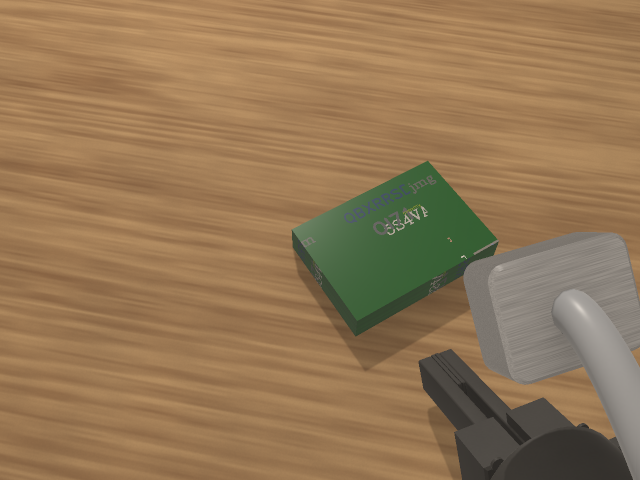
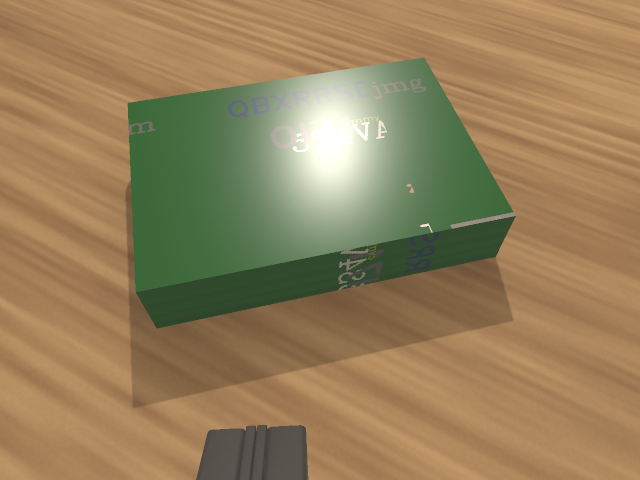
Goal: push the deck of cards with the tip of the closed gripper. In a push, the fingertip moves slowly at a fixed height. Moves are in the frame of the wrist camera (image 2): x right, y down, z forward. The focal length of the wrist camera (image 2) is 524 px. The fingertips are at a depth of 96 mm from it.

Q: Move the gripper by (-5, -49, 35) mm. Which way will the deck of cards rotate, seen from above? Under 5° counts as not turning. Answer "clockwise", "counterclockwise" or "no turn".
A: clockwise
